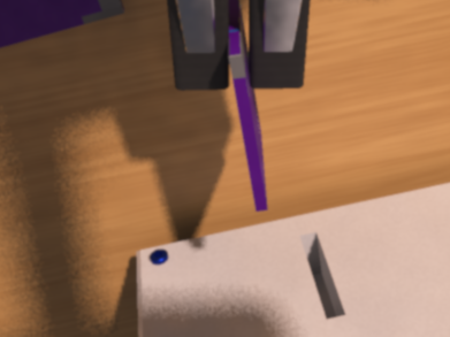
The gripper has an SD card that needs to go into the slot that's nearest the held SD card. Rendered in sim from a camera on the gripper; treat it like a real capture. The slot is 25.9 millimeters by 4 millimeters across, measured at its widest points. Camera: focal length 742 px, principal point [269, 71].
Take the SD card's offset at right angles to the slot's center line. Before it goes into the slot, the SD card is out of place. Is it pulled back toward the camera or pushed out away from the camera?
Pulled back
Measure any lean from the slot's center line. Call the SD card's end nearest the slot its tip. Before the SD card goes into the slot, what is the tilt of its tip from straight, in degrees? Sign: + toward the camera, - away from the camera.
-2.1°
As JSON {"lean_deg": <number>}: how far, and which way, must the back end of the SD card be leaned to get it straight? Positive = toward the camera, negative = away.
{"lean_deg": -2.1}
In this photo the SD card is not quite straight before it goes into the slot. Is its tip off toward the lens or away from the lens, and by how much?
Away from the lens, 2.1°
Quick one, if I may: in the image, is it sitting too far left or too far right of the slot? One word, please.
left
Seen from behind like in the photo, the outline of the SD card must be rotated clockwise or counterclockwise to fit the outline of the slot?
counterclockwise
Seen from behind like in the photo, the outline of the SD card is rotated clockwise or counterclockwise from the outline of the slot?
clockwise
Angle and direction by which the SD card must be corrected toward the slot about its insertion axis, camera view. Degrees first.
6.9° counterclockwise
